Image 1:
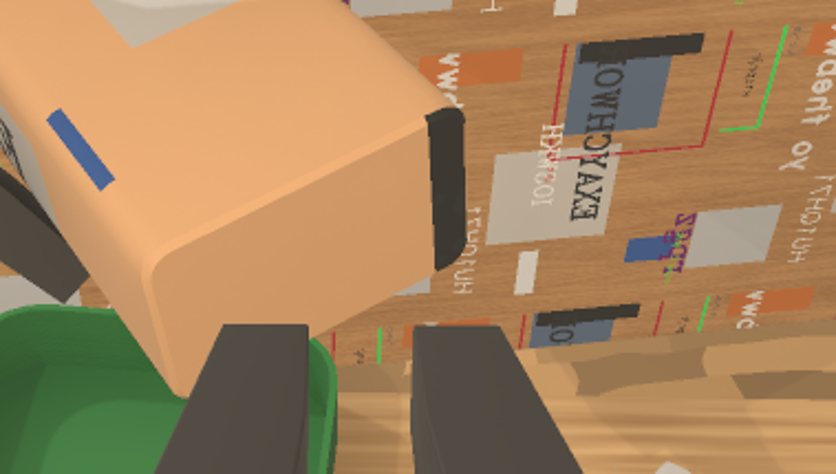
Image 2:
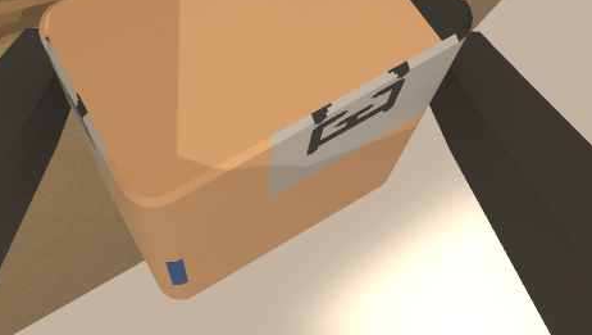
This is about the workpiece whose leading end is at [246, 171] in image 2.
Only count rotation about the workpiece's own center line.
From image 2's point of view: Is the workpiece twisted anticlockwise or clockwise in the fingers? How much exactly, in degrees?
31° anticlockwise
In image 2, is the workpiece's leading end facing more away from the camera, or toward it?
away
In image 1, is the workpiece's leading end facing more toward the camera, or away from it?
toward
